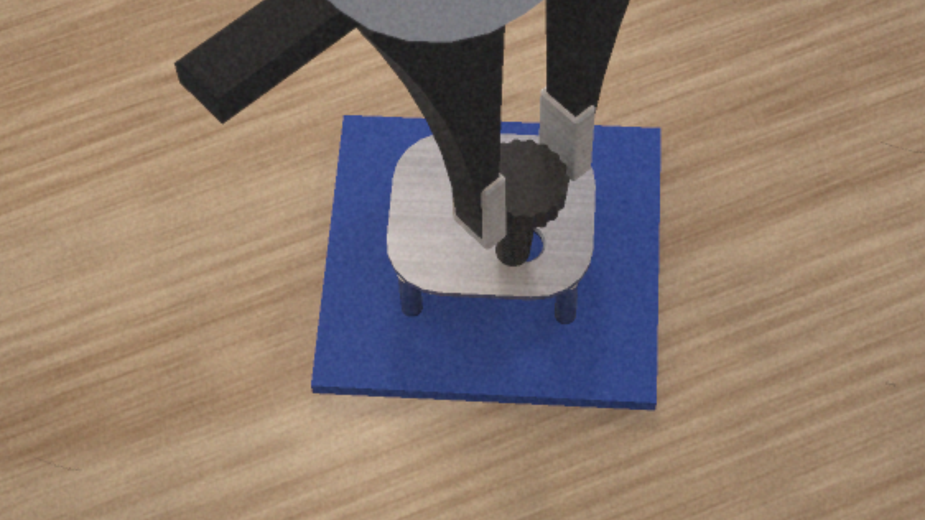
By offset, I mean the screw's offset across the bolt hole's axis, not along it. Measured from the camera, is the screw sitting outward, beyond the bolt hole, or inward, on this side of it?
Inward
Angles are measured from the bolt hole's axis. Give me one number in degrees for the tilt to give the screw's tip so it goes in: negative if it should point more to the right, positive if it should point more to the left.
-4°
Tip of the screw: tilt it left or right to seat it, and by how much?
Right by 4°
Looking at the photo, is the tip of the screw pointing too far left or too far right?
It's pointing too far left.
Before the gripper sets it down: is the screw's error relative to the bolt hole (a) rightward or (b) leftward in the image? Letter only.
b
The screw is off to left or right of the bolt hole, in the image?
Left
